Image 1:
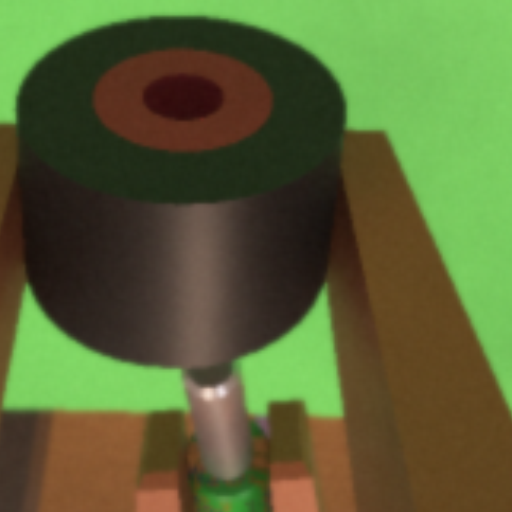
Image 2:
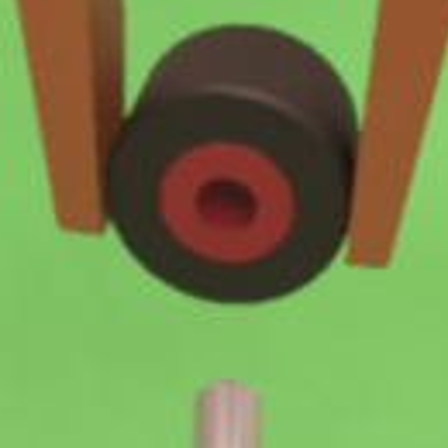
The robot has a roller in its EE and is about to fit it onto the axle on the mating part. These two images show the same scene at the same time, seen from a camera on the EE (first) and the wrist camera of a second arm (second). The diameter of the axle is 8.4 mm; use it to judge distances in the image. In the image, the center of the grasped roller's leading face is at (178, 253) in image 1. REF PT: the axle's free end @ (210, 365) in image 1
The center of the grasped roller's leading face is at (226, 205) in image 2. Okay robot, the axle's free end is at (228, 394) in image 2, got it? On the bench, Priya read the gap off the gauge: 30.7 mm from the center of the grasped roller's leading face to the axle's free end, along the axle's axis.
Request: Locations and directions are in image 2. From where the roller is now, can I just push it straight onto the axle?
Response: No. Tilt the roller's back end 7° to the left and 16° nearer to the camera, pivoting on its leading end. Move the roller 1.0 mm to the right and 0.9 mm further from the camera. Then push it straight on.
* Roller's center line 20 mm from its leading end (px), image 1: (183, 111)
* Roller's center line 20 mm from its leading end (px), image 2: (245, 139)
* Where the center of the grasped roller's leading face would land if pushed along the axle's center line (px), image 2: (220, 389)
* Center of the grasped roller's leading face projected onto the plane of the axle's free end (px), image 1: (203, 372)
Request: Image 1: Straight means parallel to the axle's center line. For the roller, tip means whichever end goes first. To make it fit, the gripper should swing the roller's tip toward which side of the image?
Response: Right
